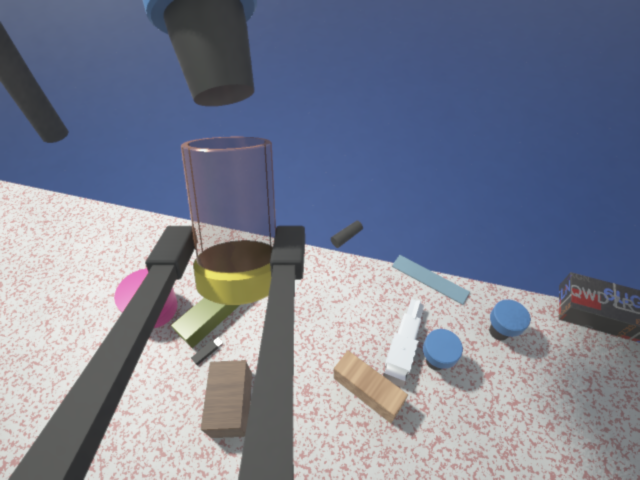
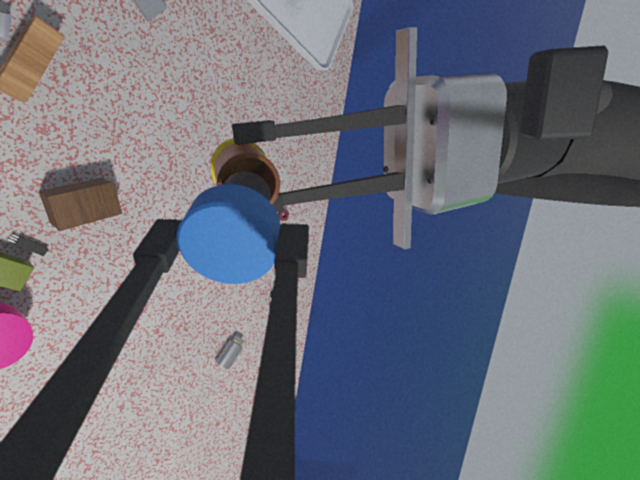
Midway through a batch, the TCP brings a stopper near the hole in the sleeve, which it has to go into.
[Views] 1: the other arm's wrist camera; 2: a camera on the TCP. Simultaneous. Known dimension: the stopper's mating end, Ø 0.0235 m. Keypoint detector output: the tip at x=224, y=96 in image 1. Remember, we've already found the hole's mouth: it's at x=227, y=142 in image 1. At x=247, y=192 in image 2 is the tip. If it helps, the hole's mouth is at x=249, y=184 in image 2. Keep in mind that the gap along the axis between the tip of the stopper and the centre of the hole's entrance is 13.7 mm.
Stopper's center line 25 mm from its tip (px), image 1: x=204, y=13
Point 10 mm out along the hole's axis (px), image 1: x=224, y=109
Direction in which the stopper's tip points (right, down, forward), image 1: [0.22, 0.97, 0.08]
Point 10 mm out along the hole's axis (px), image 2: x=252, y=189
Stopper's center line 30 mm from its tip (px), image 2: x=232, y=232
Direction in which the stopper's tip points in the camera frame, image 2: [0.01, -0.56, 0.83]
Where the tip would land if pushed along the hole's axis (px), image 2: x=243, y=185
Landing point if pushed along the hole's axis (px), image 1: x=228, y=141
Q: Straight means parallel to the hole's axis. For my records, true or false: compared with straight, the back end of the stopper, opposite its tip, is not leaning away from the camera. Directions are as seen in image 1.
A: False
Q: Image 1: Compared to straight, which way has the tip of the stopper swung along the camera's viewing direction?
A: Toward the camera
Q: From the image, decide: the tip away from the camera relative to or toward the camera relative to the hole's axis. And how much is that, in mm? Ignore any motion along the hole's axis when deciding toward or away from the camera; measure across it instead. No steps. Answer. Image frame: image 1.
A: Away, 2.4 mm
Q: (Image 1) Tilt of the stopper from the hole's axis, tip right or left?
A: Right
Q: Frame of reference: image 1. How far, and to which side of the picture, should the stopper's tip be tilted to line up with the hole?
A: 9° to the left
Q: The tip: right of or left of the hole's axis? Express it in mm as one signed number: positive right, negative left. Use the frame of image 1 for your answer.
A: 0.5
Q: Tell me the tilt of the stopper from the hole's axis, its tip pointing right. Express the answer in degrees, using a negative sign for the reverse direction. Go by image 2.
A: 16
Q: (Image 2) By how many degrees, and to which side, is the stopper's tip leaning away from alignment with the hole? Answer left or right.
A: 16 degrees, right
